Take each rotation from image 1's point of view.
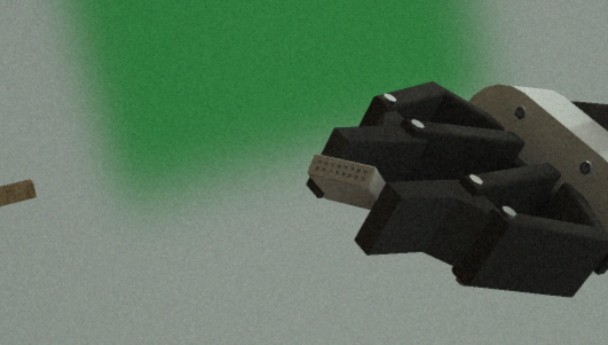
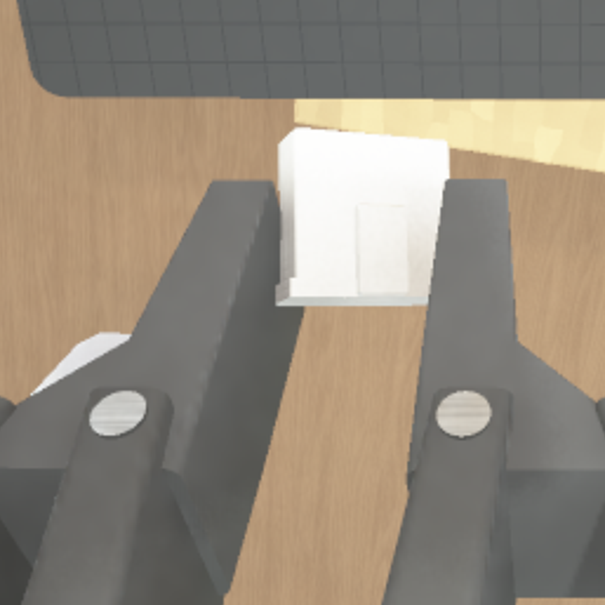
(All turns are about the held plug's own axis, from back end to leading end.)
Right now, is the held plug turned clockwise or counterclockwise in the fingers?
counterclockwise
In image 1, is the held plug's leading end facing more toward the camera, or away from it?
toward
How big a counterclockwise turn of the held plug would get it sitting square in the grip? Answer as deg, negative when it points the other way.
-32
